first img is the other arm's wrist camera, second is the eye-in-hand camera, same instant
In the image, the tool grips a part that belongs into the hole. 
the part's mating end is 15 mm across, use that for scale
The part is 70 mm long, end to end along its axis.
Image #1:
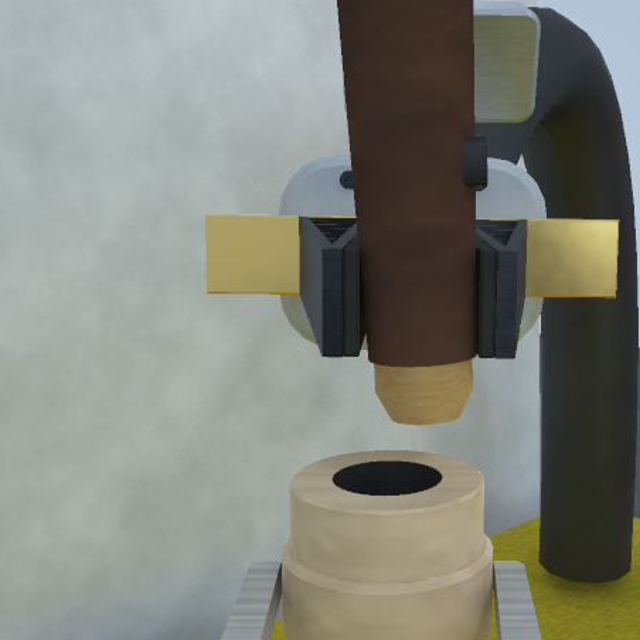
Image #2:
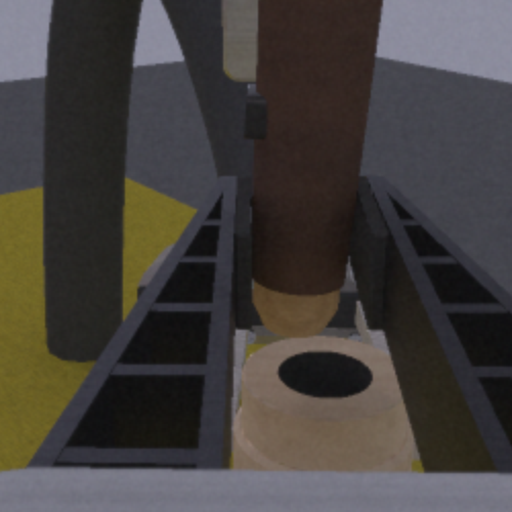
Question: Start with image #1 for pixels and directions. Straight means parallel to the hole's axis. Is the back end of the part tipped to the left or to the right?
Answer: left
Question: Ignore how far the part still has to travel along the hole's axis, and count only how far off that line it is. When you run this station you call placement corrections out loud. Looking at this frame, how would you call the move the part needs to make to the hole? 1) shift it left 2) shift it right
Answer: 1
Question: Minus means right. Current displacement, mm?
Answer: -5.9 mm
